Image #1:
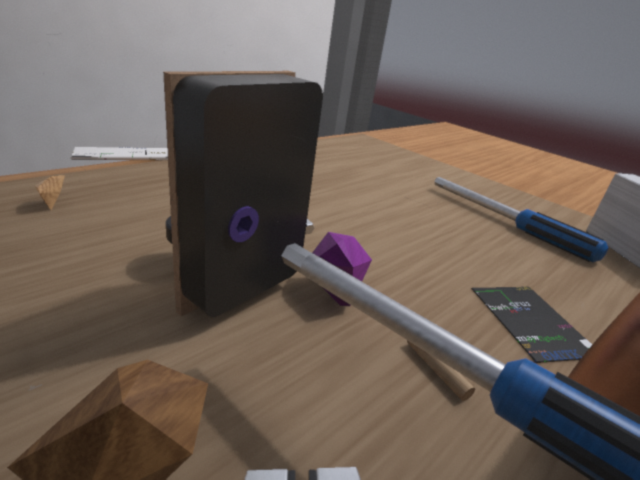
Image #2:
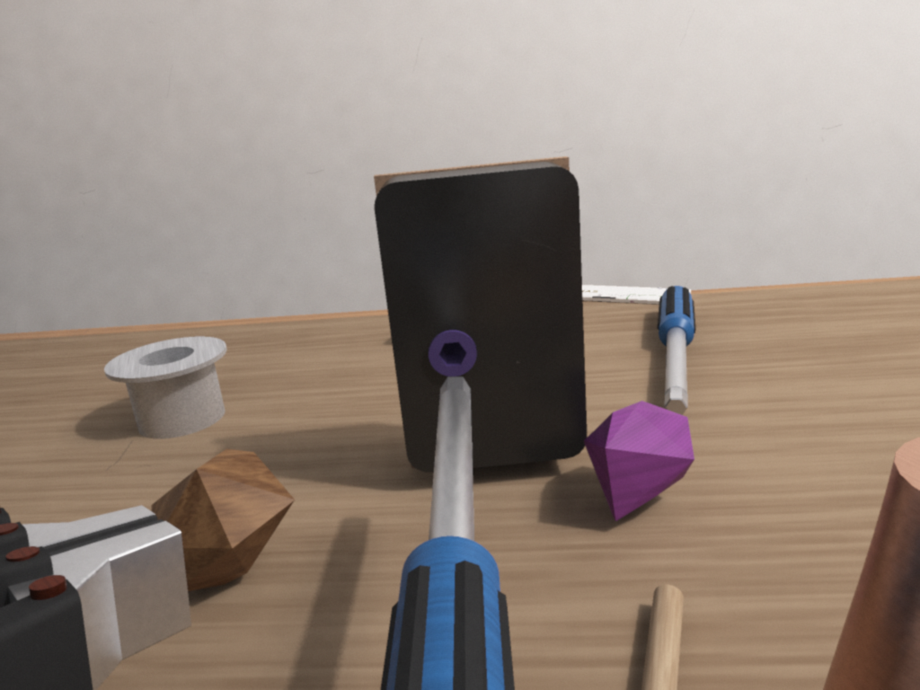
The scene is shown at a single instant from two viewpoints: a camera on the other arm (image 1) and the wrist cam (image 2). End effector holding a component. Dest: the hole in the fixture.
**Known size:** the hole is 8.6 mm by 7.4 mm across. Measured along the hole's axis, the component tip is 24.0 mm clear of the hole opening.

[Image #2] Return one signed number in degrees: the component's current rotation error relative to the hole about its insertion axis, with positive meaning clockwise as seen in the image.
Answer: 5.2
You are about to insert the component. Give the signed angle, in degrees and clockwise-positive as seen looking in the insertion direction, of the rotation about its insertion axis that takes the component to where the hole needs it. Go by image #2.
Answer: -5.2°
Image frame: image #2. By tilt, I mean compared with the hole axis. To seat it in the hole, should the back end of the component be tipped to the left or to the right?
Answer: right
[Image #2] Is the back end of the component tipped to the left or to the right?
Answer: left
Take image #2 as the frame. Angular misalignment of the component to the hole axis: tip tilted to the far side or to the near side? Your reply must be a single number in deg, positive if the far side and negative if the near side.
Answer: 0.8
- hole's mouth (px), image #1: (244, 225)
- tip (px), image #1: (288, 252)
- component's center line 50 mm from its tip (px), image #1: (407, 324)
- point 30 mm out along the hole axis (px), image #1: (301, 257)
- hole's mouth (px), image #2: (452, 354)
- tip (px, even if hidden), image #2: (455, 388)
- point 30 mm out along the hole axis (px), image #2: (455, 393)
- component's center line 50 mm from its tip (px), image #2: (452, 482)
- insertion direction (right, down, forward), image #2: [-0.04, -0.33, 0.94]
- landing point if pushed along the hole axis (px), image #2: (453, 357)
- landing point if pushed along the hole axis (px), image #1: (244, 227)
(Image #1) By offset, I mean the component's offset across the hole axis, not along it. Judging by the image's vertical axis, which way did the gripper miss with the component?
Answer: Down
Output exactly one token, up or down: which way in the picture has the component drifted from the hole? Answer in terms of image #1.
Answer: down
